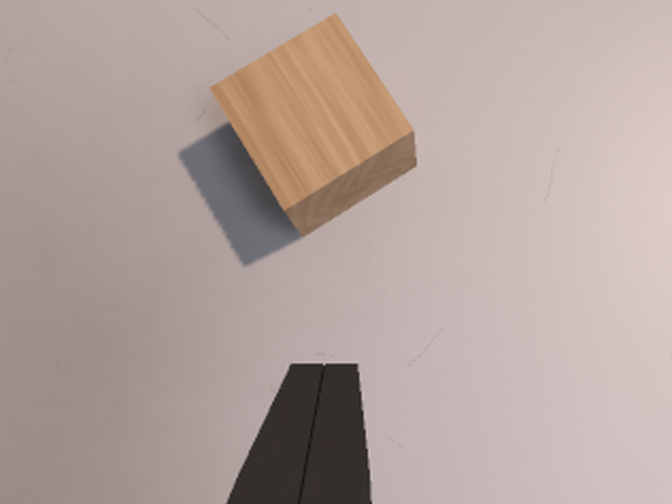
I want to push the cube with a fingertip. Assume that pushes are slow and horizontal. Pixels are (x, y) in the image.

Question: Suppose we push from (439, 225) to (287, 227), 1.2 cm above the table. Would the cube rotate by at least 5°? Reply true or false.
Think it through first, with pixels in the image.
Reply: In the image, it goes mostly left.
The center of mass is at (318, 129). Projected to the push's height, it's at (321, 134).
The push's line passes below the center of mass.
Pushing left, below the center of mass, turns it clockwise.
Answer: true
